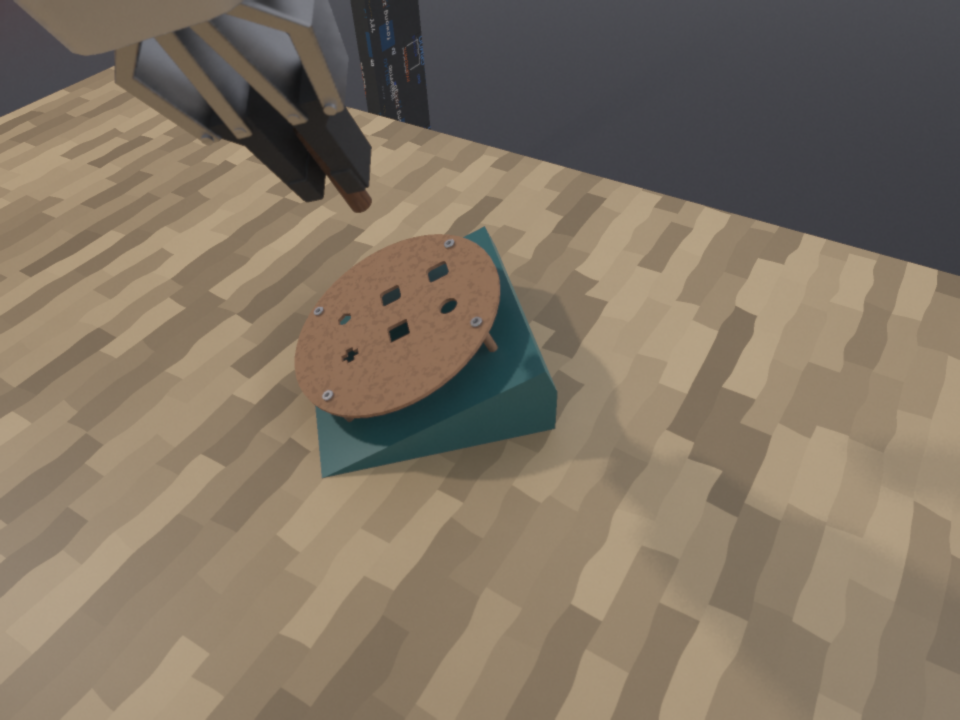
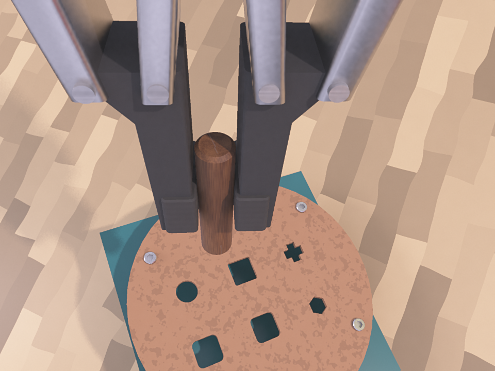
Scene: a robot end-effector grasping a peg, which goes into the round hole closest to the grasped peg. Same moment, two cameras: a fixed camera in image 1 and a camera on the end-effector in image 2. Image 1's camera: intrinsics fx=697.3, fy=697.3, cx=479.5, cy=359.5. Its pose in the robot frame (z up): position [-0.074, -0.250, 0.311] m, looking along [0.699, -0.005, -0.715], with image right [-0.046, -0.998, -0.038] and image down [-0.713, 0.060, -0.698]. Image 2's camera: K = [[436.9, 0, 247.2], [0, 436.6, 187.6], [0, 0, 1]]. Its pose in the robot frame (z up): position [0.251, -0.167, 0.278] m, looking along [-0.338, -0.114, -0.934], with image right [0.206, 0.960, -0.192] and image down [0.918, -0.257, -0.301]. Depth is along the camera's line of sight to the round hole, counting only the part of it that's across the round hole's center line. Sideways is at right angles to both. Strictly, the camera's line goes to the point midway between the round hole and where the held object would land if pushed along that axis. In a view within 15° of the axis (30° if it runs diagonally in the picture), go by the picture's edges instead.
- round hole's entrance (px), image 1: (447, 305)
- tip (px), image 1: (362, 205)
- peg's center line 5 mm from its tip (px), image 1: (357, 198)
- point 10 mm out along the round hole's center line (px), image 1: (440, 294)
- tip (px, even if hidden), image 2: (216, 242)
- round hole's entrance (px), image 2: (186, 291)
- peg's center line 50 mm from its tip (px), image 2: (215, 153)
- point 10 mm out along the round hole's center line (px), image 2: (187, 286)
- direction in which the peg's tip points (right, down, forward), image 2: [-0.05, 0.58, 0.81]
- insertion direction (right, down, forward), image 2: [-0.15, 0.43, 0.89]
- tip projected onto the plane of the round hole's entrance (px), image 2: (202, 291)
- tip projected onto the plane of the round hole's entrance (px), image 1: (434, 308)
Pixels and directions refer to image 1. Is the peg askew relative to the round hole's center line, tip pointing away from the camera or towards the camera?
away
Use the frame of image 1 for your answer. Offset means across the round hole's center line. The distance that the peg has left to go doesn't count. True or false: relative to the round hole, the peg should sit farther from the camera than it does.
False
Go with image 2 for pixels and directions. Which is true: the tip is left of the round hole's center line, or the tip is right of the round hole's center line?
right
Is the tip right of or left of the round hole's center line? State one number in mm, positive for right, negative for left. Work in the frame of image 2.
8.2
